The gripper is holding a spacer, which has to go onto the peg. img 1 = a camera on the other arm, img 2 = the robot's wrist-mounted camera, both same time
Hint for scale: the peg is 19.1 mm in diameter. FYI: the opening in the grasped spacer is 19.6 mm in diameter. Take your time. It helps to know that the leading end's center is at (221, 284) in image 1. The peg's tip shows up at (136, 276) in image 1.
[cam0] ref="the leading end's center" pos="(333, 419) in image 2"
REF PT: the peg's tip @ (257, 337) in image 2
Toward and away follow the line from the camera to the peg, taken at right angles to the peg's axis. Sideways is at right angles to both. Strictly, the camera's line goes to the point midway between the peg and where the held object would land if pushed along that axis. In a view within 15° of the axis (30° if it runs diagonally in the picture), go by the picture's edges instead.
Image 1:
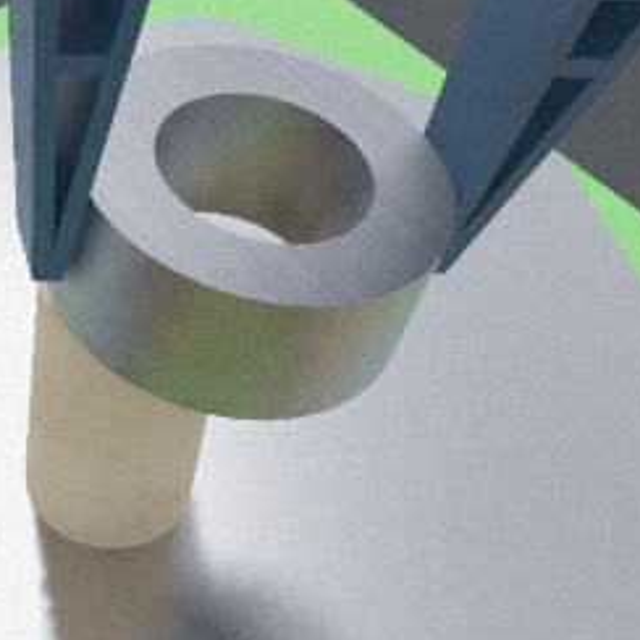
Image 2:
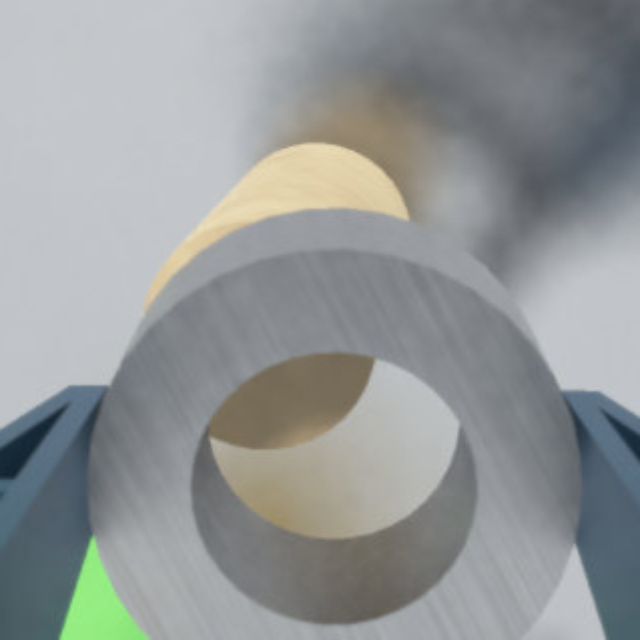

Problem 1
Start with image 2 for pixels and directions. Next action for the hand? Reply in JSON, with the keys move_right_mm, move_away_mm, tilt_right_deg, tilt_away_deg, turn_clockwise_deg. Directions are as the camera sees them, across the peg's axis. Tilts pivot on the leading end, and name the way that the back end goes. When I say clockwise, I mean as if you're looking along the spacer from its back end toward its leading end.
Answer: {"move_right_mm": -8.2, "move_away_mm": -2.1, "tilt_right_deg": -6, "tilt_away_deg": 5, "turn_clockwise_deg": 0}
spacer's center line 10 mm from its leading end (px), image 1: (250, 205)
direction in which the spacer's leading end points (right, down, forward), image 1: [-0.12, 0.63, 0.77]
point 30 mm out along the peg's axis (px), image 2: (167, 488)
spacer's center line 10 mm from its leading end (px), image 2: (333, 466)
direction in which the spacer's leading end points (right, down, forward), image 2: [0.01, -0.16, 0.99]
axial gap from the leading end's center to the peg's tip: 3.5 mm
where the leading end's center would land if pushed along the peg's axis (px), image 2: (339, 403)
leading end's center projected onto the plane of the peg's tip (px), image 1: (216, 309)

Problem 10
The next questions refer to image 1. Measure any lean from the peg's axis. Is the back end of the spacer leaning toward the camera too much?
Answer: No
